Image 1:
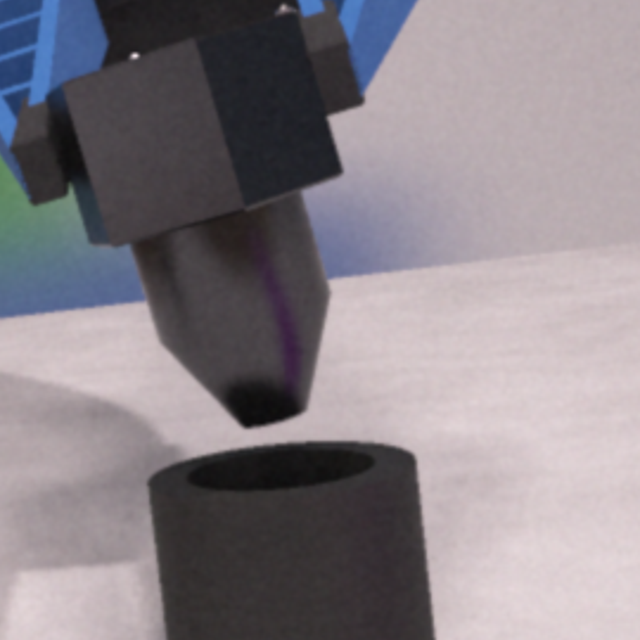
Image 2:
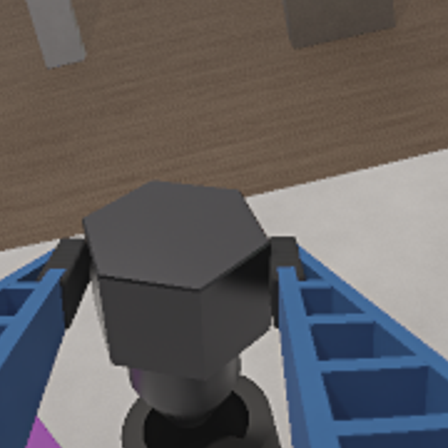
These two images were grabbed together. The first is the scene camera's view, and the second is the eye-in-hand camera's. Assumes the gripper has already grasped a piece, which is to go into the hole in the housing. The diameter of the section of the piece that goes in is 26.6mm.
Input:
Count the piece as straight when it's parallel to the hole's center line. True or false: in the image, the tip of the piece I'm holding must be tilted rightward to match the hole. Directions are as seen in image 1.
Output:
False
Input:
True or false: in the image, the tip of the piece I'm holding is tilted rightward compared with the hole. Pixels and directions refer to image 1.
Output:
True
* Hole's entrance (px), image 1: (279, 469)
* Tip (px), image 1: (274, 417)
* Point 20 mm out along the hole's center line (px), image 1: (264, 337)
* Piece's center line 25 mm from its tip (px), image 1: (226, 259)
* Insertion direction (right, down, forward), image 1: [0.13, 0.99, 0.09]
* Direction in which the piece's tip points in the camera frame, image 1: [0.30, 0.95, 0.07]
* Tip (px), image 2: (188, 412)
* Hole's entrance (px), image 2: (195, 424)
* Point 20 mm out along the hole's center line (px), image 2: (176, 373)
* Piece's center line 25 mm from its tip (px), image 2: (182, 341)
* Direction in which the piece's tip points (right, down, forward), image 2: [0.00, 0.89, 0.46]
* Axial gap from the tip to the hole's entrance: 7.4 mm
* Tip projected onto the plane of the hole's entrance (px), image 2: (195, 430)
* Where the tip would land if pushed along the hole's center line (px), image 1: (280, 465)
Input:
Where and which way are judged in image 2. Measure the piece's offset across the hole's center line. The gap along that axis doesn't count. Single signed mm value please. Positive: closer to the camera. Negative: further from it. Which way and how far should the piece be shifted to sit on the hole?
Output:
-2.1
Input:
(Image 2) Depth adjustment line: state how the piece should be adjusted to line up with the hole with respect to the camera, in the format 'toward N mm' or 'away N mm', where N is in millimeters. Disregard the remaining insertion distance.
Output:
away 2.1 mm
